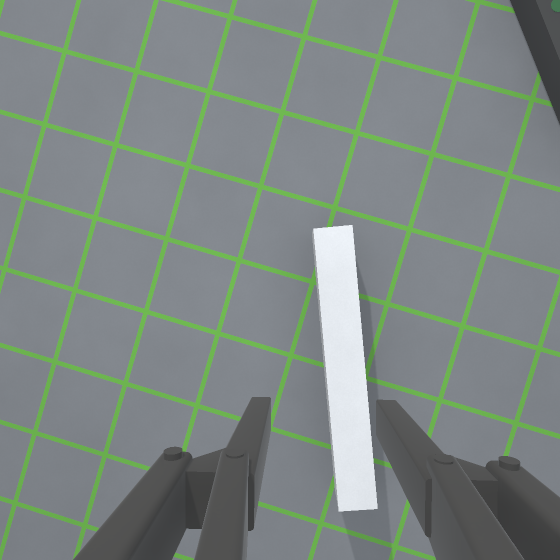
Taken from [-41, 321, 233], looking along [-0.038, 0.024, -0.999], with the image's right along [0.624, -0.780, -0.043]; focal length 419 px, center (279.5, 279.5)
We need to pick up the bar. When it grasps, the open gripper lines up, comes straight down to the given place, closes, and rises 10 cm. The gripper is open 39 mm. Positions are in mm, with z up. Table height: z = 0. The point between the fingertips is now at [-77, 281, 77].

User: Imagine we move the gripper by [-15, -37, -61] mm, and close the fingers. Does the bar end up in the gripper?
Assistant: Yes.
